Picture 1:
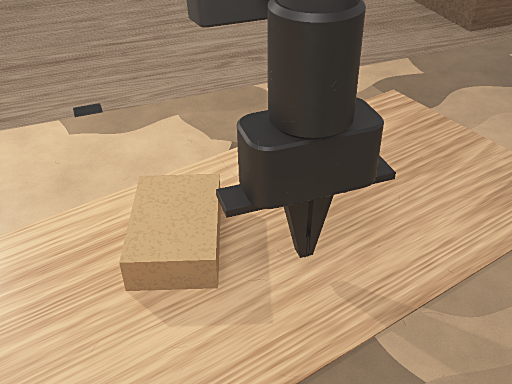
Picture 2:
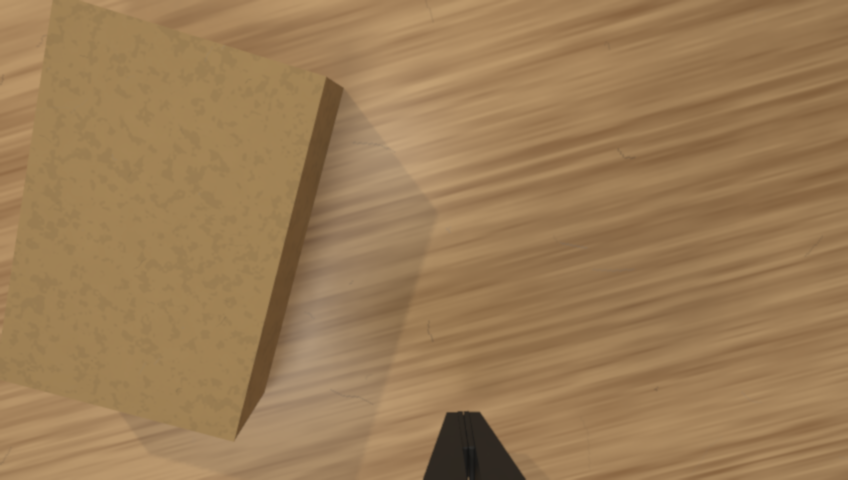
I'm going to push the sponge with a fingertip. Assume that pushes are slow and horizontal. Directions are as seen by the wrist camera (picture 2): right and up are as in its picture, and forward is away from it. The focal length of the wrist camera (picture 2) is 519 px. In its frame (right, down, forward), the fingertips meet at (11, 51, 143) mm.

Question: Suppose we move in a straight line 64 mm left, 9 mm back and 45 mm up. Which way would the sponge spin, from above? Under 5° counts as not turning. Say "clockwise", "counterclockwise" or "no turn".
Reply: no turn

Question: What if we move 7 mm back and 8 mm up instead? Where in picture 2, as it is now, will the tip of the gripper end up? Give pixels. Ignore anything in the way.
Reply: (465, 405)
